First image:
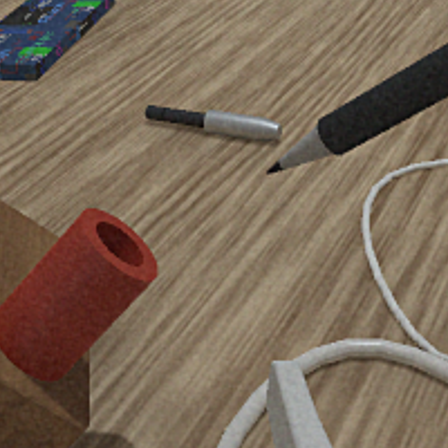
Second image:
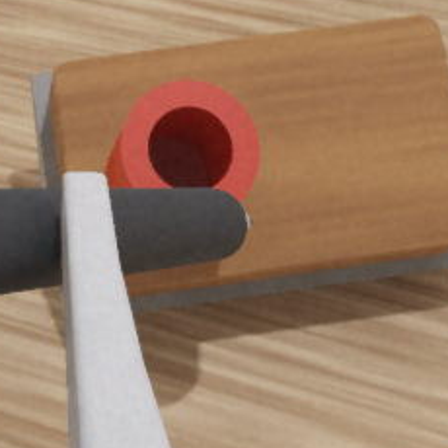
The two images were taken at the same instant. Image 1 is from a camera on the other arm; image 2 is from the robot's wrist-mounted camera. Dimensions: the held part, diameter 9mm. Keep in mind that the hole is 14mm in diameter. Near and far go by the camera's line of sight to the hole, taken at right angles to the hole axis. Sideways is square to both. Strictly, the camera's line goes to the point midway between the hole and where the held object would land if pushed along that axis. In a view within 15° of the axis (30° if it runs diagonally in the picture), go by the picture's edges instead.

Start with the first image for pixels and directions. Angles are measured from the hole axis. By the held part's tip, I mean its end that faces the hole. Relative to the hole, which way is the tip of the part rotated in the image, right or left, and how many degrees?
Left, 13 degrees
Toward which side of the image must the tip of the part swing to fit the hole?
Right
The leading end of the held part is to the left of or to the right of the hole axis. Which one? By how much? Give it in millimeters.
13.7 mm right
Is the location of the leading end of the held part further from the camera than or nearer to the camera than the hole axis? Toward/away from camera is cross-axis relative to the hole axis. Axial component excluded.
Further
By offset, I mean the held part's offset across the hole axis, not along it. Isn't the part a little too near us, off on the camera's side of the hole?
No
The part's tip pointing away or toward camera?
away
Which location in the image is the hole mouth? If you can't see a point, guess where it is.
(120, 243)
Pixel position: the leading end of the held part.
(268, 172)
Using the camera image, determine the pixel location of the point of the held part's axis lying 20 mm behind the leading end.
(337, 133)
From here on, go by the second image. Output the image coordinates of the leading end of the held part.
(249, 221)
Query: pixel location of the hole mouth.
(190, 148)
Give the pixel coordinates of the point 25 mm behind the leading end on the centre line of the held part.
(198, 225)
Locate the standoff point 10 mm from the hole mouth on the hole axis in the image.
(198, 139)
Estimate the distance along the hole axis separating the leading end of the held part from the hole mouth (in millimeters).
34.2
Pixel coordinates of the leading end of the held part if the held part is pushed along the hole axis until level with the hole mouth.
(215, 244)
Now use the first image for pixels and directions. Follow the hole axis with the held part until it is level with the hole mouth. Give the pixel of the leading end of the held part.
(171, 274)
